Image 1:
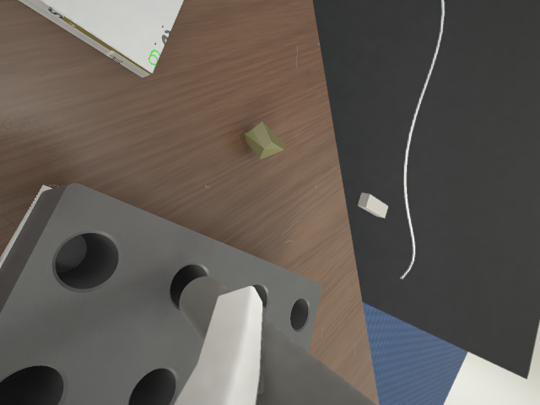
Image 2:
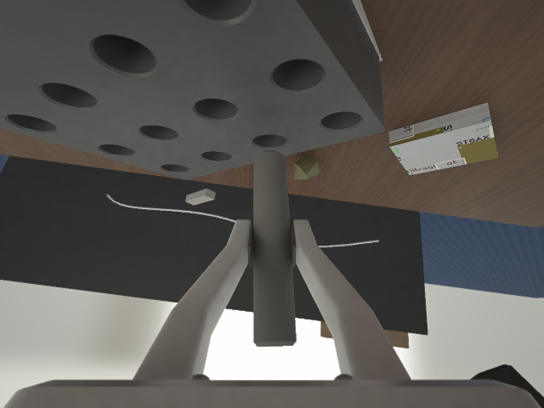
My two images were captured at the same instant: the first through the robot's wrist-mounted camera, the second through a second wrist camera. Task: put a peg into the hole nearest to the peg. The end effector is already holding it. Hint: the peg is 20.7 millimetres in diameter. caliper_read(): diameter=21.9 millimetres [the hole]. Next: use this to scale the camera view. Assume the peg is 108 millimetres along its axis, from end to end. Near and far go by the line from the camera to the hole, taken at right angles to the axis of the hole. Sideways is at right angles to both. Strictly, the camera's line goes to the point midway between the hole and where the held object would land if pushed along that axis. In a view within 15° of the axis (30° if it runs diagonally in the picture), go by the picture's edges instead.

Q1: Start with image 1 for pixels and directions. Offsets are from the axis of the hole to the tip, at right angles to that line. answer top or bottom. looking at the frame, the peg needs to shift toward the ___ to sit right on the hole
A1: top

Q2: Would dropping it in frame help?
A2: No

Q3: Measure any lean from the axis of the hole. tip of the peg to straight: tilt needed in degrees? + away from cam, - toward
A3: -9.1°

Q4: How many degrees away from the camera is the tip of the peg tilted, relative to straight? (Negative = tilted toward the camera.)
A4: 9.1°

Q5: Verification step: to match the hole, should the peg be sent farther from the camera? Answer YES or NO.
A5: YES

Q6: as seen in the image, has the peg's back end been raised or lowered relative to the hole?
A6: it's been lowered.

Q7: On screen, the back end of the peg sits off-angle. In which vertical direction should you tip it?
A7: Up
